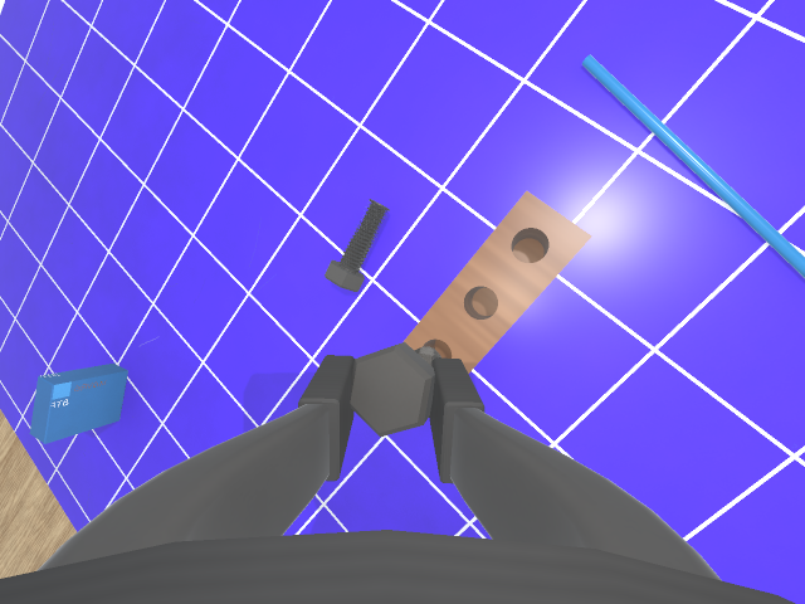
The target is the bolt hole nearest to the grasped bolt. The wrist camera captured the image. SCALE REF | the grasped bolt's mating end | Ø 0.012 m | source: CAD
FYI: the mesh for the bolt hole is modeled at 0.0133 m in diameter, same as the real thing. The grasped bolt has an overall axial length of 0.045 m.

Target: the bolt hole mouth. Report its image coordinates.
(435, 355)
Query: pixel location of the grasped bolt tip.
(426, 363)
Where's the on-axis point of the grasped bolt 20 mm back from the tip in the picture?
(412, 373)
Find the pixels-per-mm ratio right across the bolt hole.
2.4
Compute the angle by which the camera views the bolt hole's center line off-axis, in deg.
17
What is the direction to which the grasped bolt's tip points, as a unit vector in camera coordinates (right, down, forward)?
[0.27, 0.03, 0.96]
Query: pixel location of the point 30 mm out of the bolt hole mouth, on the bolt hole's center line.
(414, 370)
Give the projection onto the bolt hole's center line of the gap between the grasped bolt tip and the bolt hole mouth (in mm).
21
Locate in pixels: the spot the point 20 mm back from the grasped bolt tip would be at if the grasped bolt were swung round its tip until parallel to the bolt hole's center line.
(409, 376)
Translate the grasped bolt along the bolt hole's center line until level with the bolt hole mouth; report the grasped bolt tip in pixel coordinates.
(439, 353)
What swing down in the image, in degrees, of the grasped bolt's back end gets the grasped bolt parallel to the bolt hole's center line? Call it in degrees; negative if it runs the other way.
3
